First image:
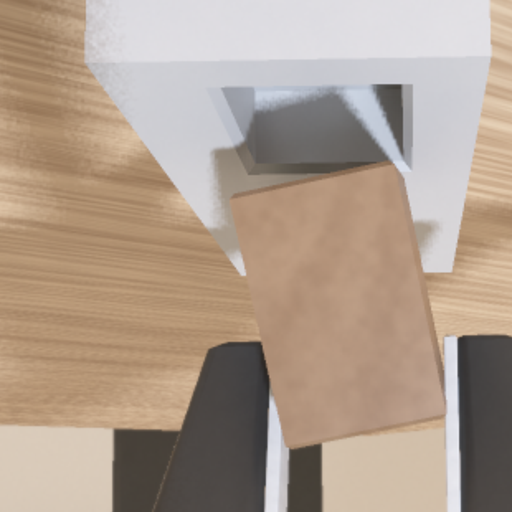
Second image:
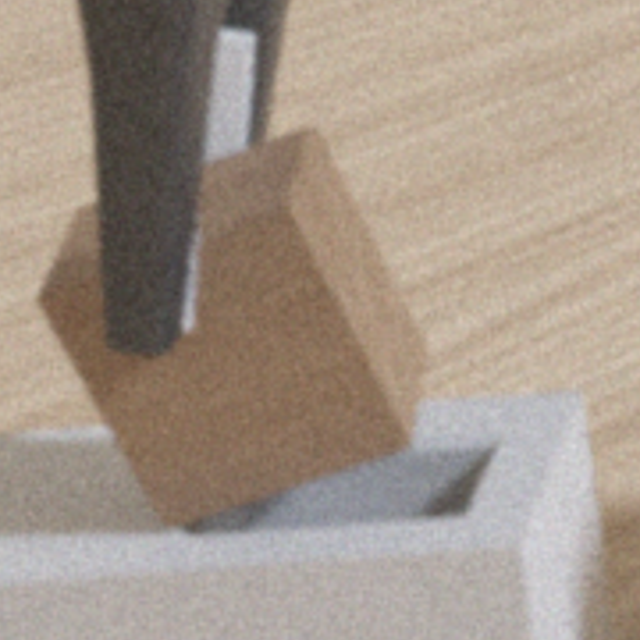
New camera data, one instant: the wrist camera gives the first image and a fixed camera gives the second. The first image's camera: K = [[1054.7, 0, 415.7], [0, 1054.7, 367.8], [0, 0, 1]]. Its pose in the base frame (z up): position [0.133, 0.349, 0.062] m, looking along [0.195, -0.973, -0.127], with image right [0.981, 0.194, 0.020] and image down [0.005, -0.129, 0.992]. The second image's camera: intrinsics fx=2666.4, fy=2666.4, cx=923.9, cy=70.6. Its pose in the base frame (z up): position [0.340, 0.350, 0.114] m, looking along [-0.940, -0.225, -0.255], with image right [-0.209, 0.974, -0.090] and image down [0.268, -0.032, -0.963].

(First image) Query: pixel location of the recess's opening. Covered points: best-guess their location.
(320, 134)
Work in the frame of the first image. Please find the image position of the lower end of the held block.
(324, 183)
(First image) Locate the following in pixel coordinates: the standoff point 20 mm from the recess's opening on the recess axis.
(322, 333)
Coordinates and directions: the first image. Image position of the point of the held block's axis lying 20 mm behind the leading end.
(365, 373)
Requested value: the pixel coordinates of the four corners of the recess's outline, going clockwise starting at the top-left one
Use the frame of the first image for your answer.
(217, 91), (402, 88), (403, 169), (255, 172)
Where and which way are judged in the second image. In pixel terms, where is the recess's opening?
(344, 482)
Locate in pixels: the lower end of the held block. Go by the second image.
(303, 442)
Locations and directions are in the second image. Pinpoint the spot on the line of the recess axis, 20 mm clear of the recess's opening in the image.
(310, 263)
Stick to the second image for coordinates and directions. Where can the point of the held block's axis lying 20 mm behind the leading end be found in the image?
(201, 250)
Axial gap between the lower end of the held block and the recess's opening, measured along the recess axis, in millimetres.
4.0 mm
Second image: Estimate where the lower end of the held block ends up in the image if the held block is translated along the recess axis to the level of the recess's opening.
(310, 485)
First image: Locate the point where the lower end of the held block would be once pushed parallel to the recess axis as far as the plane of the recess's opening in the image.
(323, 144)
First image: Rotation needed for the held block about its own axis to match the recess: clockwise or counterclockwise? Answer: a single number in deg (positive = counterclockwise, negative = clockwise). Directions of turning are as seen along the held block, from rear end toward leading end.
-4
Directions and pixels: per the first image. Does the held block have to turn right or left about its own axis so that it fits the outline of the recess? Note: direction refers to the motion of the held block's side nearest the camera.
Right
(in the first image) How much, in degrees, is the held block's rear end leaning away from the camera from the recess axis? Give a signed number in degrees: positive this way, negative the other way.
13
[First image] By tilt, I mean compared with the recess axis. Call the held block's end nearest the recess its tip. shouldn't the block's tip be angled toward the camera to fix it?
no
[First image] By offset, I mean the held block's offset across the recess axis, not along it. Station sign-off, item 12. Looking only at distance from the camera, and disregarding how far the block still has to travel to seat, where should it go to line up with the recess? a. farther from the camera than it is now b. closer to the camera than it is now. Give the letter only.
b
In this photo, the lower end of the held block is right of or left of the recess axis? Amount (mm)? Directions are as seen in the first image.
Right, 0.3 mm
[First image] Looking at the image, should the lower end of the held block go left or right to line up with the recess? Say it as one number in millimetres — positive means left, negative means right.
0.3
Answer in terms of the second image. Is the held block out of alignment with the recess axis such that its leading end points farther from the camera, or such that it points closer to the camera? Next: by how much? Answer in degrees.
Farther, 7 degrees
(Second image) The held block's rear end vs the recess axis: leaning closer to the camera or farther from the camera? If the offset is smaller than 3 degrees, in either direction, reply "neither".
Closer
